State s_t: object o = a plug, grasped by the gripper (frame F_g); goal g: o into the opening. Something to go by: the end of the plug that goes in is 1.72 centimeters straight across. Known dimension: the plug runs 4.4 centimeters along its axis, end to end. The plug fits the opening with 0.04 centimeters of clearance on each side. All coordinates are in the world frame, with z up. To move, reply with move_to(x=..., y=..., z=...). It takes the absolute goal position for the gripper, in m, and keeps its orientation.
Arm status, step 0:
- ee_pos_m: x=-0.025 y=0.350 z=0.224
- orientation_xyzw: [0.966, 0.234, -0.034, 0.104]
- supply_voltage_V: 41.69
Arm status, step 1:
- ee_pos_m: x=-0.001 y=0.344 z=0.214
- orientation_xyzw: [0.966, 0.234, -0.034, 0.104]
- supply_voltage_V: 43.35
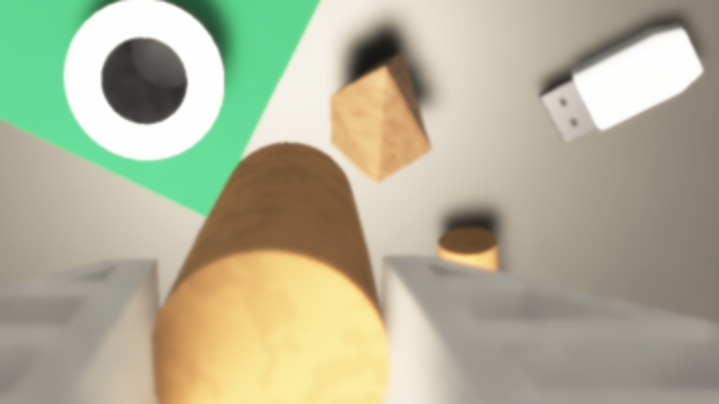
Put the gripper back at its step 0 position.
move_to(x=-0.025, y=0.350, z=0.224)

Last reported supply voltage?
43.35 V
